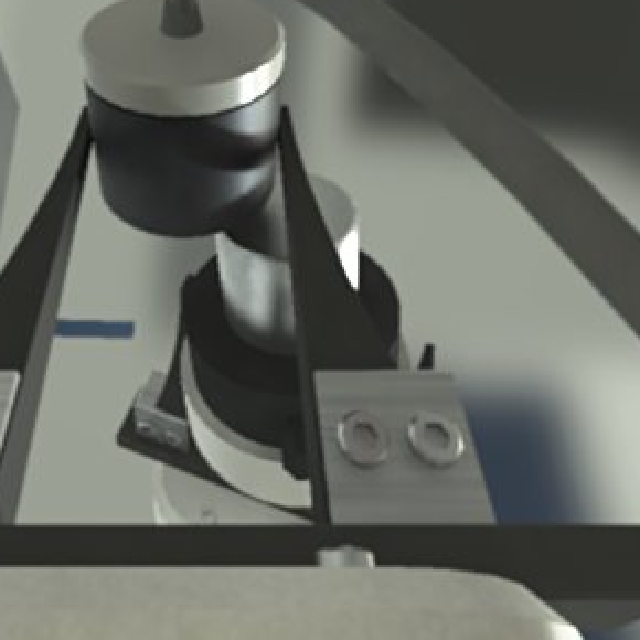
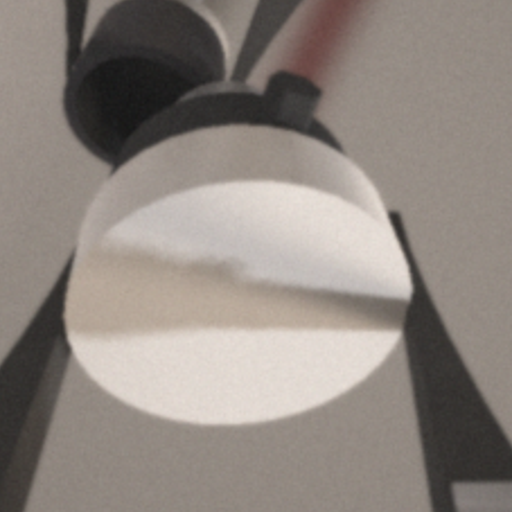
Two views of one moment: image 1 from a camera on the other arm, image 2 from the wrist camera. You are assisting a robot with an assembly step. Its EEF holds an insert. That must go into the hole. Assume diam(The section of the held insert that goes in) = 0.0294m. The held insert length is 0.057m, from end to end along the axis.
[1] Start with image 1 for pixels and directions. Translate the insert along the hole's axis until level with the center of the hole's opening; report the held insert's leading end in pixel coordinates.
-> [286, 189]

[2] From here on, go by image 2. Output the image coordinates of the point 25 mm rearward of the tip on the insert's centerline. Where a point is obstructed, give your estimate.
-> [233, 201]

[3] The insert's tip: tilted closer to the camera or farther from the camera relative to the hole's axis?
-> Farther

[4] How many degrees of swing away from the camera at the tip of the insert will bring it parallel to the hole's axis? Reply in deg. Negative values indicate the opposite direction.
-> -5.9

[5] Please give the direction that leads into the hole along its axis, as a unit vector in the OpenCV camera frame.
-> [-0.01, -0.65, 0.76]

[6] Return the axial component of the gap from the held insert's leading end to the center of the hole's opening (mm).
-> 5.6

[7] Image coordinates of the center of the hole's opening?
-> [141, 115]

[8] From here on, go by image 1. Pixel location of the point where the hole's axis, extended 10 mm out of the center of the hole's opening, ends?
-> [189, 209]

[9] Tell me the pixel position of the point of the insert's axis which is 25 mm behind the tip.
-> [289, 299]

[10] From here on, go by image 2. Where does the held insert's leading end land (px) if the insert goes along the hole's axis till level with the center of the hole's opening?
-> [229, 124]

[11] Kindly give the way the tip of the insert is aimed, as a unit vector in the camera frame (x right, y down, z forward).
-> [-0.14, -0.60, 0.79]

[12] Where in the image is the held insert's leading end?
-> [227, 137]

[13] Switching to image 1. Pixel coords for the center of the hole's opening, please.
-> [187, 173]

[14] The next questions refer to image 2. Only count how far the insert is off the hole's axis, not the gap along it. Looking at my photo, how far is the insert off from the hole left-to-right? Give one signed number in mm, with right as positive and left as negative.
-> +20.2 mm

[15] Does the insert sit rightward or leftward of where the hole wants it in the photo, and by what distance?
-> Rightward, 20.2 mm

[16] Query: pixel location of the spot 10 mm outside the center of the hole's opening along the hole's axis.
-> [133, 139]

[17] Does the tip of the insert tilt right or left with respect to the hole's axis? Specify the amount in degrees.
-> 5.8° left

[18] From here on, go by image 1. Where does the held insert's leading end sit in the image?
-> [284, 210]

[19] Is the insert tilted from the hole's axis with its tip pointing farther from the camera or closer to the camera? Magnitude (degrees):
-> 6.1° farther

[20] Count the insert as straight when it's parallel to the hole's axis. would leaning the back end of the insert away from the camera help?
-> yes
